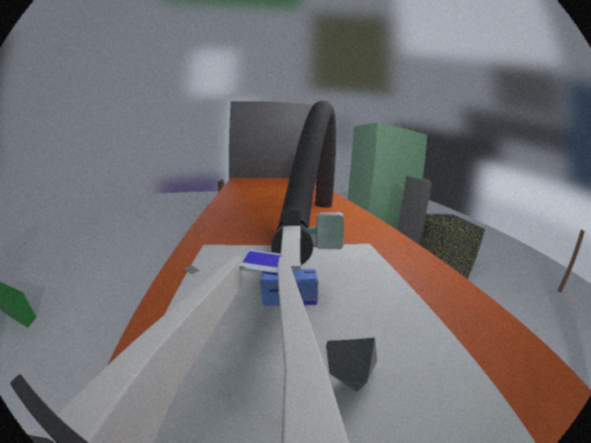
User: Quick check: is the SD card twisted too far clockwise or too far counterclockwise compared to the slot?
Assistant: clockwise

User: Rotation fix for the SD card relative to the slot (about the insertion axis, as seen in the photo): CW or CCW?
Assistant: CCW

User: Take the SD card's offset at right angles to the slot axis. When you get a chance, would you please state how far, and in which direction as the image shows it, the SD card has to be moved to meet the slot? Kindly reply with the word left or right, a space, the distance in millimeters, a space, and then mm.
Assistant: right 19.6 mm

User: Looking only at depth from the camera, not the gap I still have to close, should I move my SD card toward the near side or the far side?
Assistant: Toward the far side.

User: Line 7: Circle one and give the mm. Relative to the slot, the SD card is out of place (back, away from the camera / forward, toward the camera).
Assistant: Forward, toward the camera, 27.6 mm

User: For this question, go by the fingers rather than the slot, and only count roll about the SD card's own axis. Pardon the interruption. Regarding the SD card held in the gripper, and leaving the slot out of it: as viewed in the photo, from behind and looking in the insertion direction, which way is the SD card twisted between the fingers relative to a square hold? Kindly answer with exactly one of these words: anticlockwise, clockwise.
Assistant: clockwise

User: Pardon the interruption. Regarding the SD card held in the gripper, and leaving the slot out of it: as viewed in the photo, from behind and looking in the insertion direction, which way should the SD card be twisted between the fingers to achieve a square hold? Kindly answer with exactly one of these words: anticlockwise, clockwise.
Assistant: anticlockwise

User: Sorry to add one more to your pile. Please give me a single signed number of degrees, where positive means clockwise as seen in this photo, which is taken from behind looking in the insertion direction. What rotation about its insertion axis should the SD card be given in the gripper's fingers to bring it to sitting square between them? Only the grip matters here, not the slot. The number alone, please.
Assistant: -9
